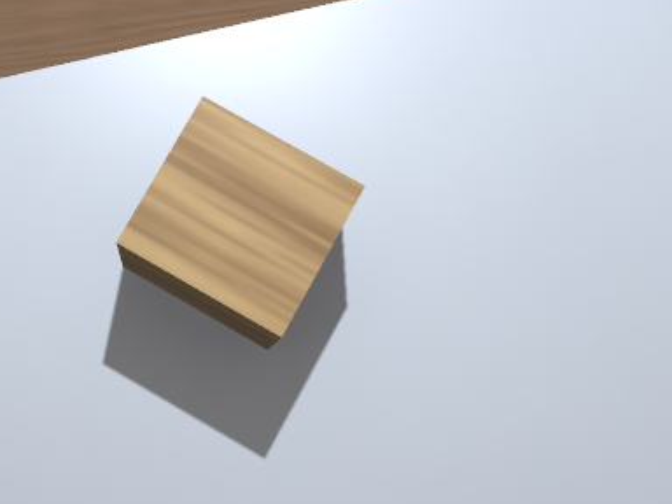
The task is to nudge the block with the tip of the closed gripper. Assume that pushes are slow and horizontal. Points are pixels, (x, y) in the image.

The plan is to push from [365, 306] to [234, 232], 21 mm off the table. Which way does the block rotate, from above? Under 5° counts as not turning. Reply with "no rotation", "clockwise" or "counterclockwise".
no rotation
